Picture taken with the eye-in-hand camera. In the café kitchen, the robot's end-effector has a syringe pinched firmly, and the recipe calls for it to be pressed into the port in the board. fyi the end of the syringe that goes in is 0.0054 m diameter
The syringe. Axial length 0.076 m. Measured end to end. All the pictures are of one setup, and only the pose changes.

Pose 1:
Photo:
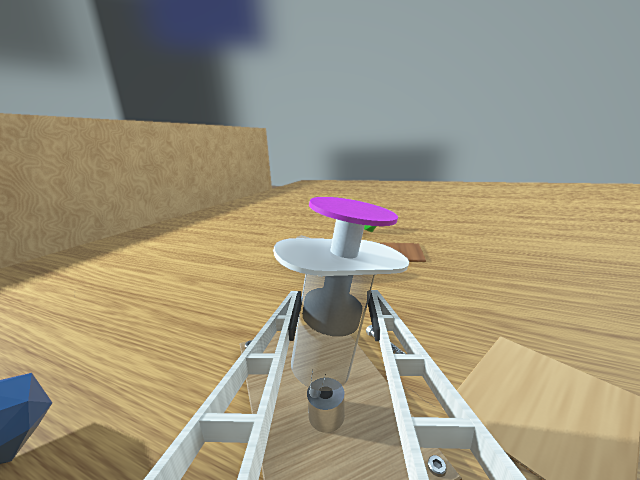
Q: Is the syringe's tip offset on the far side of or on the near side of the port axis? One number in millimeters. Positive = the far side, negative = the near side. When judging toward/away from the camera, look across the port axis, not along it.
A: -0.7
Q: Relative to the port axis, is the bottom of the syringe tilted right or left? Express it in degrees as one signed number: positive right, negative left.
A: -12
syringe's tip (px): [314, 393]
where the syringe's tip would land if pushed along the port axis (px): [314, 394]
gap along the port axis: 0.8 mm

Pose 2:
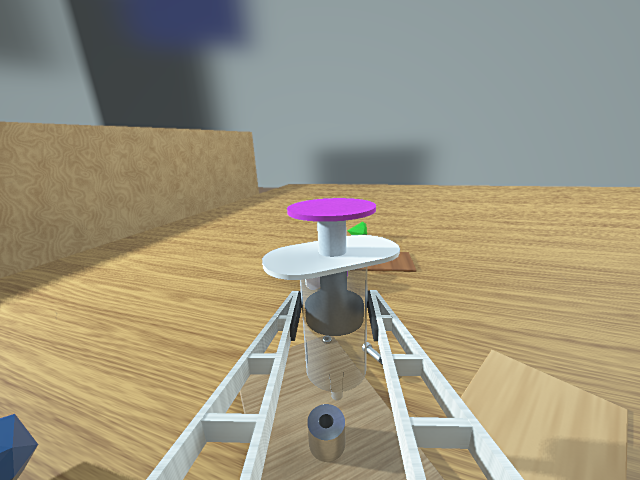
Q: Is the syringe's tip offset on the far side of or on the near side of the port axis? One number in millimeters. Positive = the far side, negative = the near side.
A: 2.7
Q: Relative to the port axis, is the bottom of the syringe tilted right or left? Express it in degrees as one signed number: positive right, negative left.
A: 0
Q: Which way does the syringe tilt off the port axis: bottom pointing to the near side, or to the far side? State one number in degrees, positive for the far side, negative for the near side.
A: -1
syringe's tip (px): [336, 395]
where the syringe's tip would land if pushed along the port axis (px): [337, 414]
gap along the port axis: 10.0 mm

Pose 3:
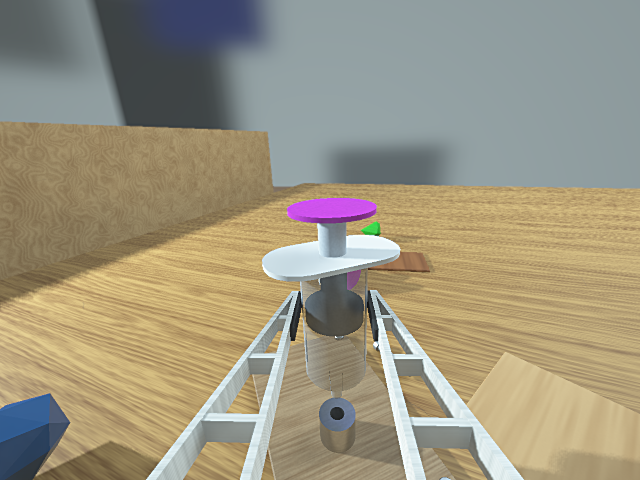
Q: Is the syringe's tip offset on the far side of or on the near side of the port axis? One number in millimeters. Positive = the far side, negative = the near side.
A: 0.0
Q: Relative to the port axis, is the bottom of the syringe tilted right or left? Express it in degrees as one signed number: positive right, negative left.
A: 0
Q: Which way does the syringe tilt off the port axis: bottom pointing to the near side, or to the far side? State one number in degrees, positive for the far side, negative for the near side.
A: 0
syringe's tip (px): [336, 394]
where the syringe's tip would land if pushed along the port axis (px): [337, 413]
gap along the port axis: 10.4 mm

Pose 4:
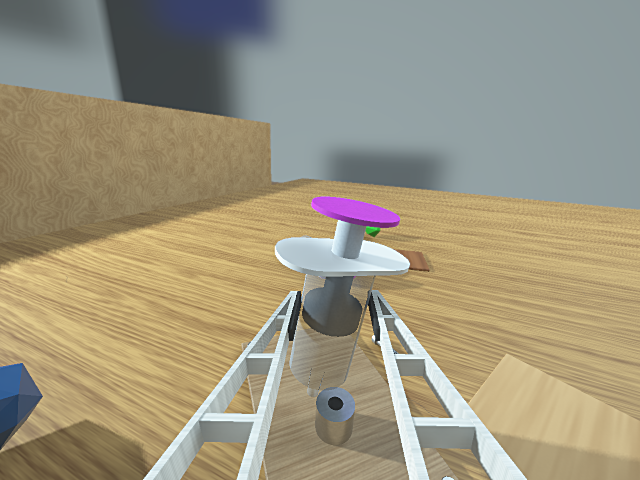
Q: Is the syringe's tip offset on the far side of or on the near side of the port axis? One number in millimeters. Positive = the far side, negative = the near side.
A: 3.6
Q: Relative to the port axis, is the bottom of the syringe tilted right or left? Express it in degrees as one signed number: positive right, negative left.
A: -8
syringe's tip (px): [312, 392]
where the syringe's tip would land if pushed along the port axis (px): [312, 393]
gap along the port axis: 0.5 mm

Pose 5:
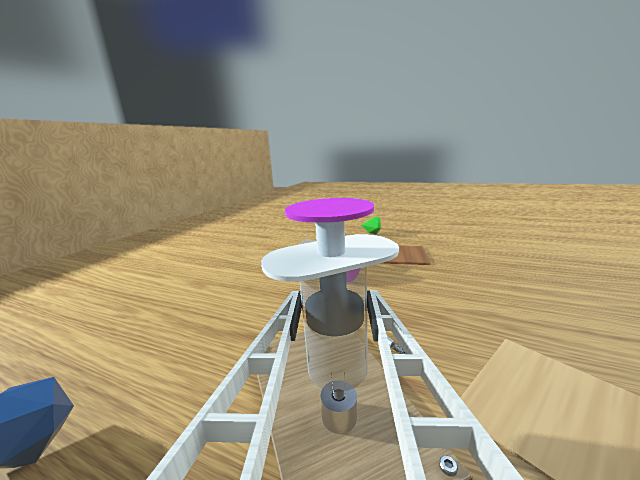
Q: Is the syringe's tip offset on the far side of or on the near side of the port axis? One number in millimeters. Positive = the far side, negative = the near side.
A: -3.6
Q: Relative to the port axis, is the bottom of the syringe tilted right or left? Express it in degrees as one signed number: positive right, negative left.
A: 1
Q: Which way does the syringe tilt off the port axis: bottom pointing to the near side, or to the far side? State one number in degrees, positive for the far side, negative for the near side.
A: 0
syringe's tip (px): [339, 395]
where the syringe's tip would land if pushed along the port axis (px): [339, 402]
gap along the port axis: 4.1 mm

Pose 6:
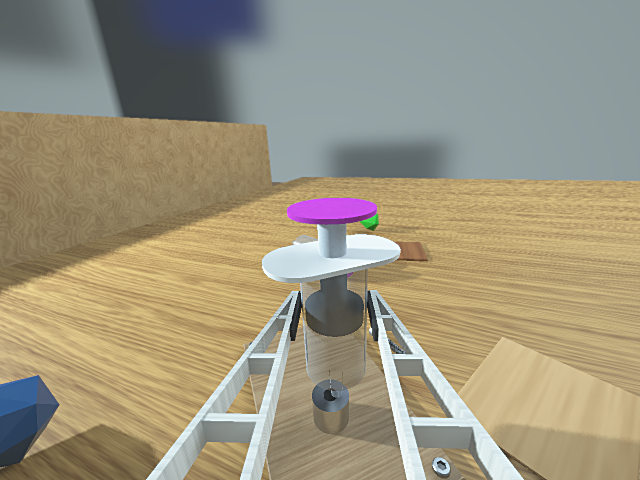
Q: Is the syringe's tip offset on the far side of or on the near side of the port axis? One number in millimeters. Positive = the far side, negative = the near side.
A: -0.5
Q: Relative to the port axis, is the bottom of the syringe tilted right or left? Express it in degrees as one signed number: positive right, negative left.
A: 0
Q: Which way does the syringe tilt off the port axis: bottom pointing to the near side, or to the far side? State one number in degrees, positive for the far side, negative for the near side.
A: 0
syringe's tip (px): [336, 392]
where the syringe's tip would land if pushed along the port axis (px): [336, 395]
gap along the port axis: 1.5 mm

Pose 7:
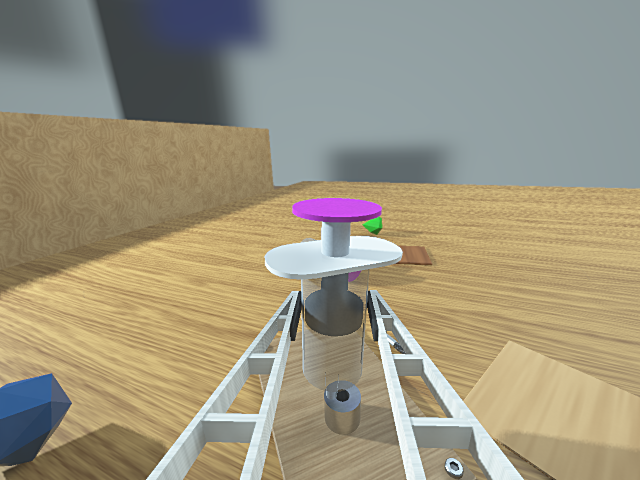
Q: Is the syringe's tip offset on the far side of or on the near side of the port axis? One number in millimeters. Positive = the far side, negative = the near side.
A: -2.2
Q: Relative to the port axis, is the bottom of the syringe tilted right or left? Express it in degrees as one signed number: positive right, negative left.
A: -2
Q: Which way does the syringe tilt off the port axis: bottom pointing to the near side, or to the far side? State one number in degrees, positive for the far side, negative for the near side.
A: 0
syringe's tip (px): [331, 394]
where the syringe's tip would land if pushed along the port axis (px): [331, 399]
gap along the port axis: 2.8 mm

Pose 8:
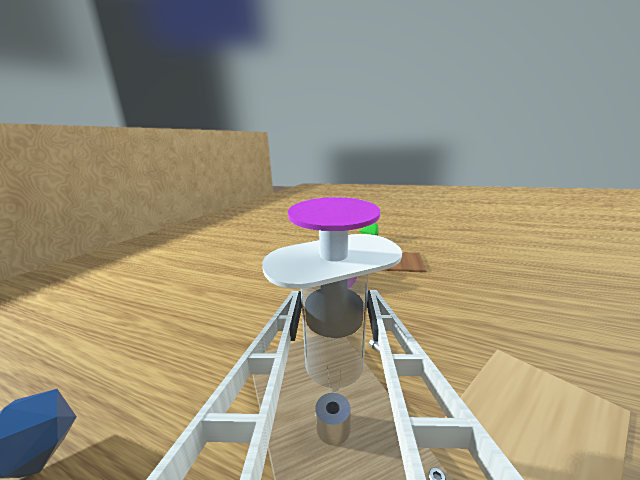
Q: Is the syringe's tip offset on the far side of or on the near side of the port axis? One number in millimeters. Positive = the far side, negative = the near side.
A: -0.9
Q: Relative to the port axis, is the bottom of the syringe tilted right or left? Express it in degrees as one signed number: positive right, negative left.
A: -1
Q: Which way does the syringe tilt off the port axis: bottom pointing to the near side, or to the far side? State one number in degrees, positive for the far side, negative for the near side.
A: 4
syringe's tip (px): [334, 387]
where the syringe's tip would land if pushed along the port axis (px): [335, 409]
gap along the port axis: 12.4 mm
